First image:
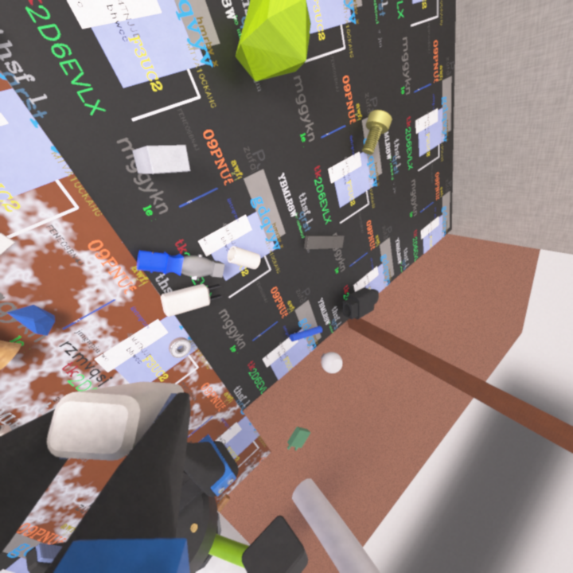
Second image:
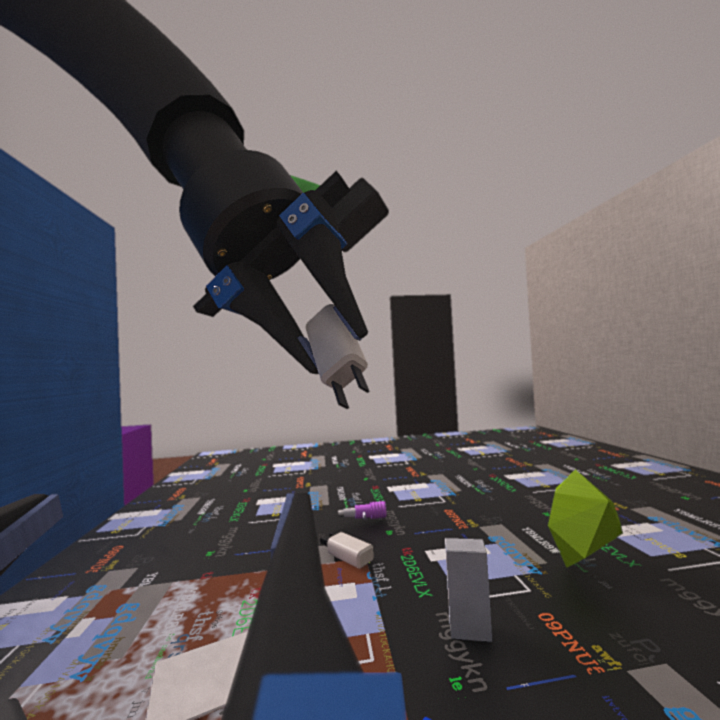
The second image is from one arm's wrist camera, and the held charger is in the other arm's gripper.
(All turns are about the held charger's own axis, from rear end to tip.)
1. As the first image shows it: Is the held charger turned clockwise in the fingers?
yes

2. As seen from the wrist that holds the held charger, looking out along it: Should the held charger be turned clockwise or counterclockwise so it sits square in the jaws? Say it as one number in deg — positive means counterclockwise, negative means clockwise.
4.3
